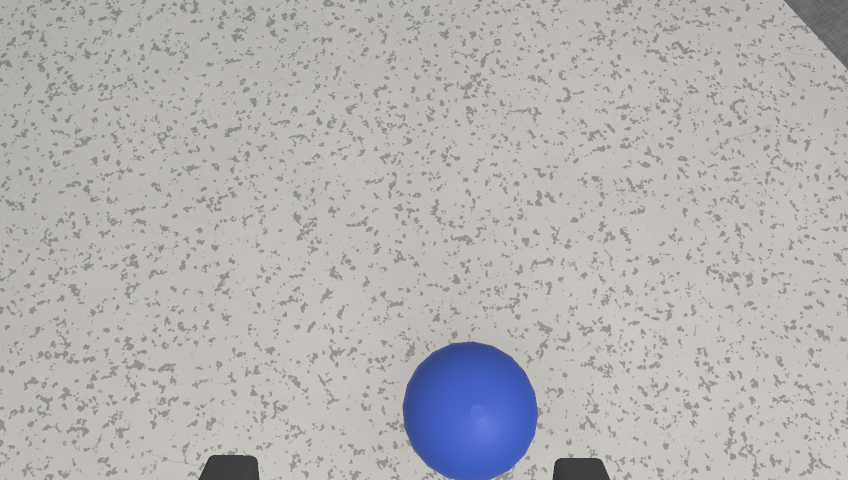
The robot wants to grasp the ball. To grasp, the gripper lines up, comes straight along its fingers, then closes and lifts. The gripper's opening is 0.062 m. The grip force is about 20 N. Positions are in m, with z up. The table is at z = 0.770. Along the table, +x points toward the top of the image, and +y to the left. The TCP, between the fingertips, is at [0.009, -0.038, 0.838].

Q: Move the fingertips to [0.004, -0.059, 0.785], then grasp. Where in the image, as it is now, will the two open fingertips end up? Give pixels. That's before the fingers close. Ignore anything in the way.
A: [373, 467] and [580, 469]

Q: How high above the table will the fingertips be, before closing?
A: 0.015 m

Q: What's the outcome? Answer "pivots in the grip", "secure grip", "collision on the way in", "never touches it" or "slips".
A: slips

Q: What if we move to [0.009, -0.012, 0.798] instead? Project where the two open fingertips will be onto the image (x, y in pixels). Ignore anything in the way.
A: [201, 455] and [426, 457]

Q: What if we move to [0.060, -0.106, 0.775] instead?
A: [518, 288] and [698, 290]

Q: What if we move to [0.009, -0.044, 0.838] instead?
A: [289, 474] and [581, 476]
